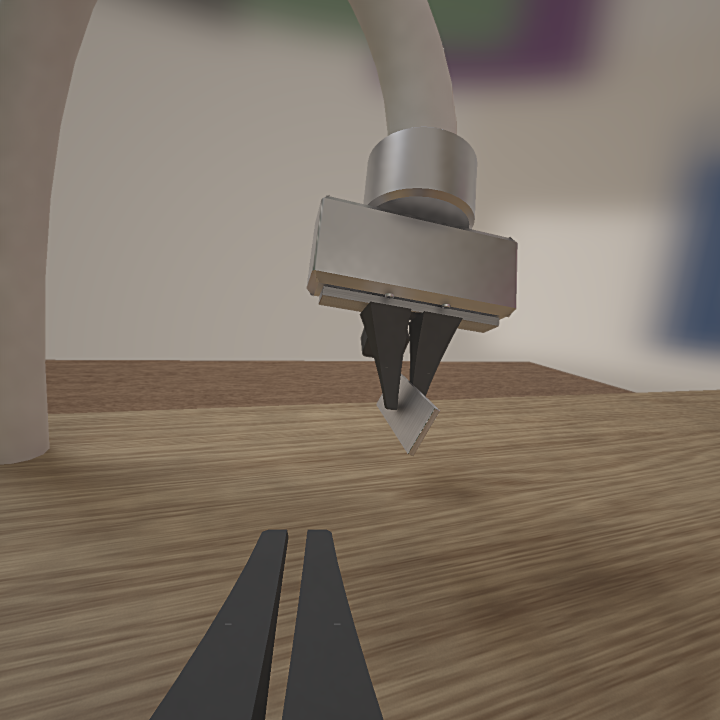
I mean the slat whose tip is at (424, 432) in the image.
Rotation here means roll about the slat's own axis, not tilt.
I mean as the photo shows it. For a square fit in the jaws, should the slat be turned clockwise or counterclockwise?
counterclockwise
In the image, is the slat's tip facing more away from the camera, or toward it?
toward
